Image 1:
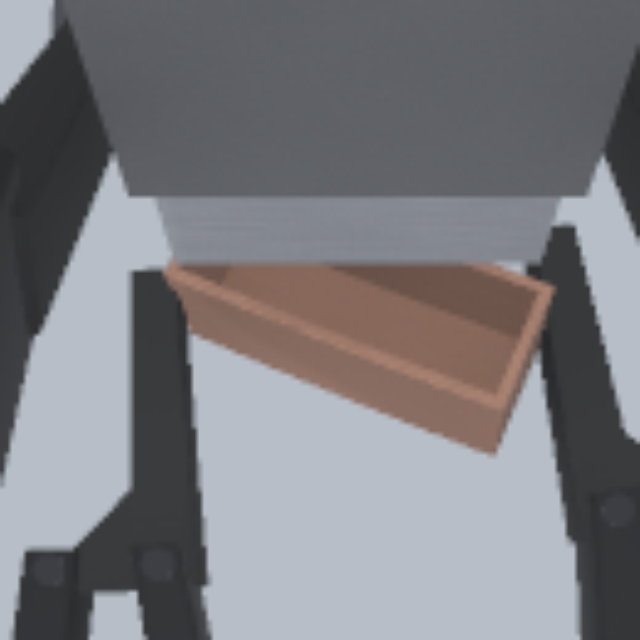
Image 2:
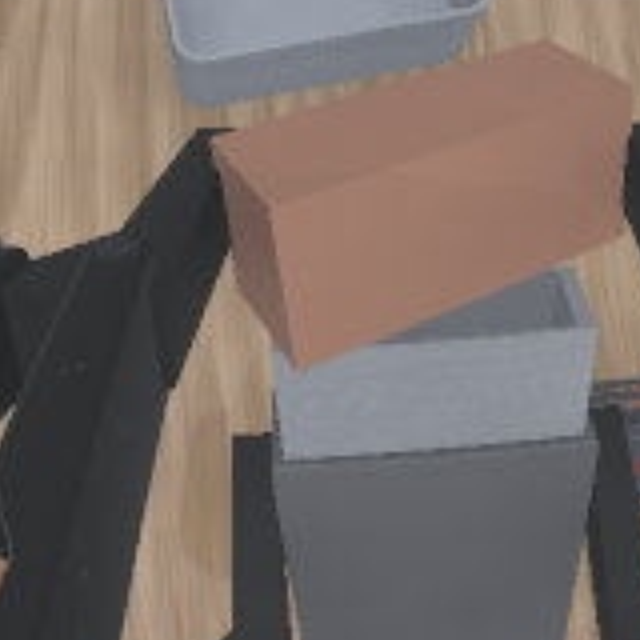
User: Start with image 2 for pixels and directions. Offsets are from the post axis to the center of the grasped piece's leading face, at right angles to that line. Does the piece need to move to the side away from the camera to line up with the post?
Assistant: Yes
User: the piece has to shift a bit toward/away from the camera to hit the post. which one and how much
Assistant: away, 5.2 mm
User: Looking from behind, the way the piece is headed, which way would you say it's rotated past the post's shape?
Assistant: Counterclockwise.
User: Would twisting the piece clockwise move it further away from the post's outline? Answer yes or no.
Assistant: No
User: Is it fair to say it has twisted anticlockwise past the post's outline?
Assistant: Yes
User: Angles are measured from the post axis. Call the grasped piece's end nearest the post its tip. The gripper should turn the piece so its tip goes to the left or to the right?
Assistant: So the tip goes to the left.
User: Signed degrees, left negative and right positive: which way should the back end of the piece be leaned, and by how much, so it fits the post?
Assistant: +3°
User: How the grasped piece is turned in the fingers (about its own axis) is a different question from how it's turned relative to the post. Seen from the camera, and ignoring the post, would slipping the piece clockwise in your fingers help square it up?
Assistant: Yes
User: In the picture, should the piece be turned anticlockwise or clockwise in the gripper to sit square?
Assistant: clockwise
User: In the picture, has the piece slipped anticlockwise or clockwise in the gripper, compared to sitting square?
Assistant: anticlockwise
